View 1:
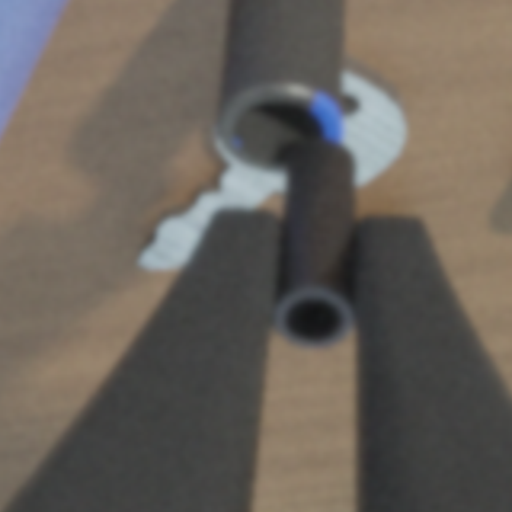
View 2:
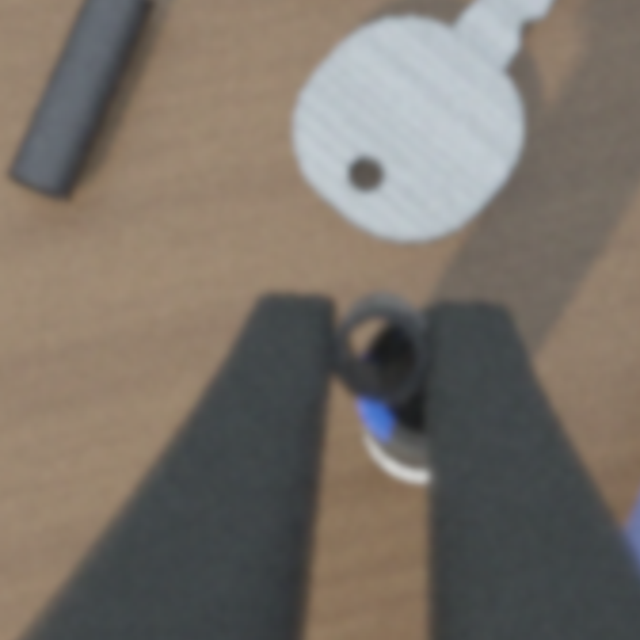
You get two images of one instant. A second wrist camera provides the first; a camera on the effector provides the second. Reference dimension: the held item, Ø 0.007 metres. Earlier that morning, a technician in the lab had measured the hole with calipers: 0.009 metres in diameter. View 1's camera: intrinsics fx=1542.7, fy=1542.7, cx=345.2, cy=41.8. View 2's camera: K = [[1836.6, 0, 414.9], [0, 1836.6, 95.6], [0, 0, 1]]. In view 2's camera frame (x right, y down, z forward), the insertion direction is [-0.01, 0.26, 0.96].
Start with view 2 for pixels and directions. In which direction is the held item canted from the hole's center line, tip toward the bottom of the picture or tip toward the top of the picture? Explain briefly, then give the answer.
Tip at [382, 334]
20 mm back along its center line: [381, 353]
If it were straight, that would be at [379, 295]
The difference has a component of 56.6 px toward the bottom of the picture
At about 13.97 px/mm, that's 56.6 / 13.97 = 4.1 mm
Its back end leans asin(4.1 / 20) = 12° that way, so its tip points toward the top of the picture
So: up
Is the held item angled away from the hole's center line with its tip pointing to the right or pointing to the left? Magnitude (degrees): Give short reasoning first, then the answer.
Tip at [382, 334]
20 mm back along its center line: [381, 353]
If it were straight, that would be at [379, 295]
The difference has a component of 2.1 px to the right
At about 14.01 px/mm, that's 2.1 / 14.01 = 0.1 mm
Its back end leans asin(0.1 / 20) = 0° that way
So: 0°
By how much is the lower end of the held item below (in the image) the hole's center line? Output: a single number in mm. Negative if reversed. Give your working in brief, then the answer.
Tip at [382, 334], hole at [430, 380]
Gap along the axis ≈ 0.9 mm
Pushed straight in, it lands at [382, 335]
Its miss has a component of 44.7 px toward the top of the picture
Scale that way ≈ 12.18 px/mm
Offset = 44.7 / 12.18 = 3.7 mm
So: -3.7
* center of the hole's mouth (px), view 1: [279, 133]
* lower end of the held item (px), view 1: [321, 166]
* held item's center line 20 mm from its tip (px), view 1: [314, 303]
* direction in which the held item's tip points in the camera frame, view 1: [0.02, -0.51, 0.86]
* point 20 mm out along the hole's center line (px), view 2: [434, 348]
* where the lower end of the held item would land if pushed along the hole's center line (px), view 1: [321, 160]
